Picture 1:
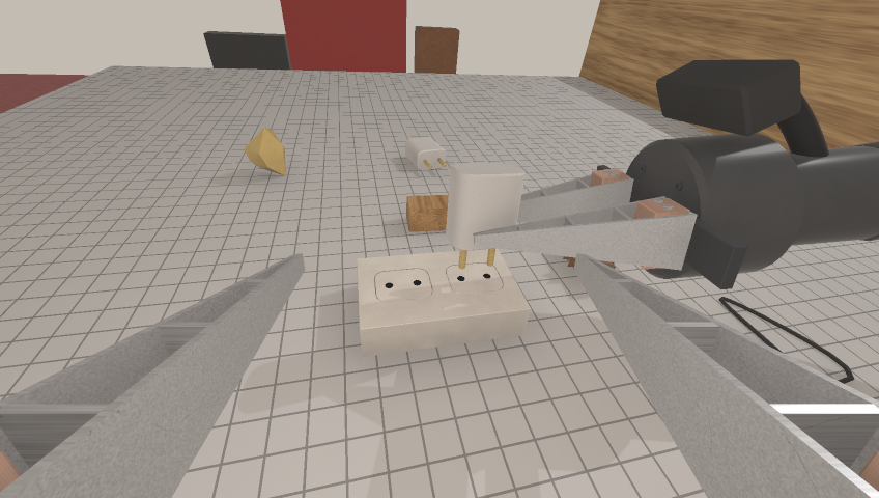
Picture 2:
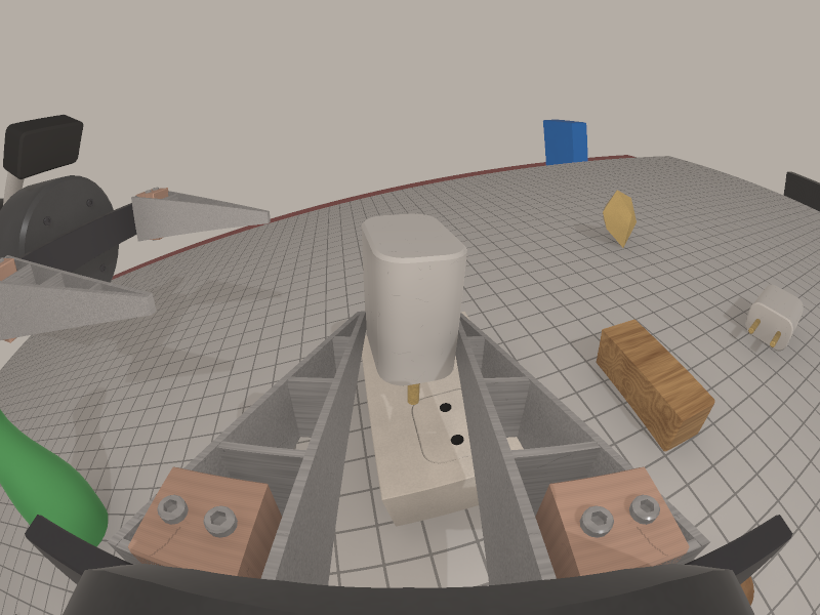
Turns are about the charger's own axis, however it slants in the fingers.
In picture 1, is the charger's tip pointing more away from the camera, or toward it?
Away
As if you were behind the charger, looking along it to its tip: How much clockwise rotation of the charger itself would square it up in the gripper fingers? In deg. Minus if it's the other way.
14.7
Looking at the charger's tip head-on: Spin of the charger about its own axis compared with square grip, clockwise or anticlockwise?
Clockwise
